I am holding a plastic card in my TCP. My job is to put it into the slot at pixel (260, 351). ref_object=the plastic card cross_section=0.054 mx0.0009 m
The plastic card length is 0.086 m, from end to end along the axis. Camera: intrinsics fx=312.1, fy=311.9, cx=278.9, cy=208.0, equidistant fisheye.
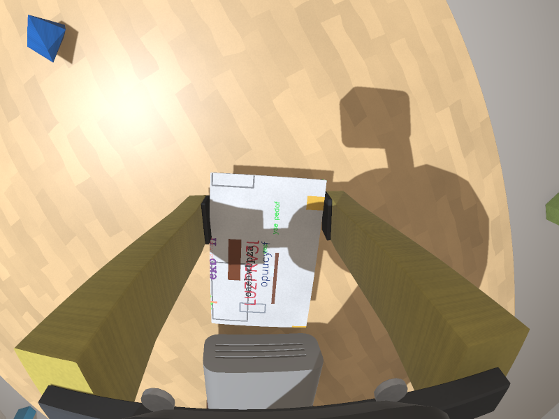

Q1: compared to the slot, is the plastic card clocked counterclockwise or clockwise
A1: clockwise

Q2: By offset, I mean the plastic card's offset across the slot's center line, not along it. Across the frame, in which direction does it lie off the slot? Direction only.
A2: left

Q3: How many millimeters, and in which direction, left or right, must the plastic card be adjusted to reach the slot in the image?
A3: 1.8 mm, right

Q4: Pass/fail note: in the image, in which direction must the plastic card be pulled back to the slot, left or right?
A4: Right
